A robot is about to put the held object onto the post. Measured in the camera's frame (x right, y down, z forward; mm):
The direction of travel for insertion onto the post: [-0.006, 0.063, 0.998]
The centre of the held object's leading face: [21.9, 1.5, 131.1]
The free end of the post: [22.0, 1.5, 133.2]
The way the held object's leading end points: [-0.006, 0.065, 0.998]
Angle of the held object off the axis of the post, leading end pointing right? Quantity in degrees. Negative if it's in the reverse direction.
0

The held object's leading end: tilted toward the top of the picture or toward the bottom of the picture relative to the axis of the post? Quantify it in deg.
0 degrees

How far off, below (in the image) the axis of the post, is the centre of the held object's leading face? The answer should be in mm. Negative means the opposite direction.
0.1
